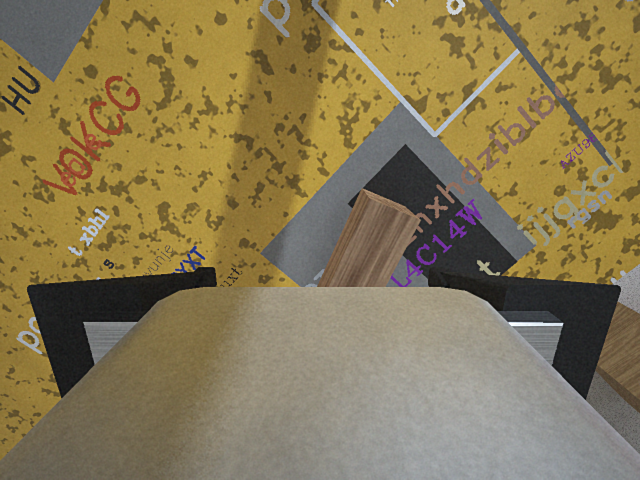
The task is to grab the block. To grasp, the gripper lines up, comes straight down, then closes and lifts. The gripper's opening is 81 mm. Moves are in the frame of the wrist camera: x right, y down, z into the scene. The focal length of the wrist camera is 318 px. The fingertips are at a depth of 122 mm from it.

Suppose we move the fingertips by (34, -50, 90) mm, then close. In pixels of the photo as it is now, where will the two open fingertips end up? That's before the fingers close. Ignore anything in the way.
(311, 185) and (433, 185)

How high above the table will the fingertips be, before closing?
19 mm

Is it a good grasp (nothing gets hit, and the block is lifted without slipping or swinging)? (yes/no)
no
